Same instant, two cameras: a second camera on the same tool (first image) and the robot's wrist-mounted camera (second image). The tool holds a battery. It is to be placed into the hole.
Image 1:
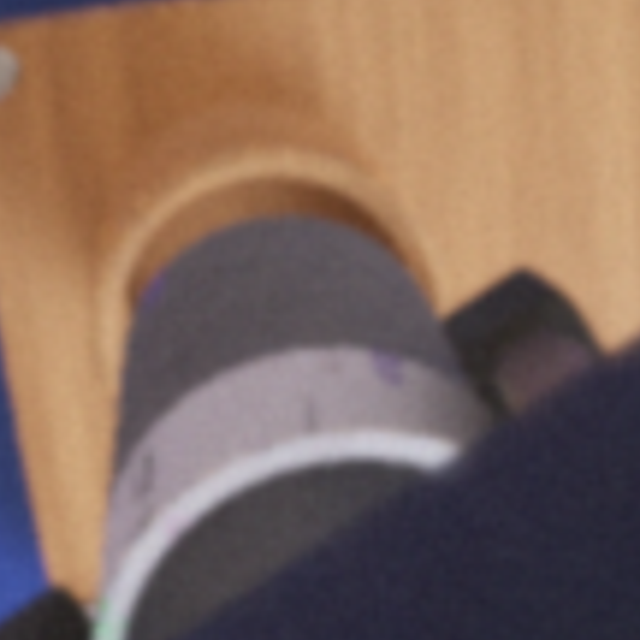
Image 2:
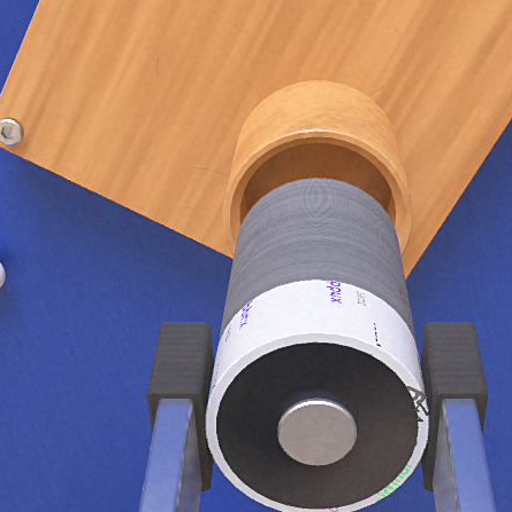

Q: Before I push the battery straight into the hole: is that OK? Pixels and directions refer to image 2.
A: Yes. It's lined up and straight, so push it straight in.
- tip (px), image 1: (282, 371)
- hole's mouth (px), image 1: (271, 326)
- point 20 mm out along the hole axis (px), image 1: (284, 383)
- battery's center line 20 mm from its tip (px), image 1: (298, 441)
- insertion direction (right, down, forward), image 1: [-0.10, -0.45, 0.88]
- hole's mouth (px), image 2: (317, 220)
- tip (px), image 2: (317, 253)
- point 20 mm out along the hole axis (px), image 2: (317, 260)
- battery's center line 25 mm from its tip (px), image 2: (317, 312)
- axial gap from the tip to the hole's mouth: 16.5 mm
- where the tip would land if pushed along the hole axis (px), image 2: (317, 220)
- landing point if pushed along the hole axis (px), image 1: (271, 325)
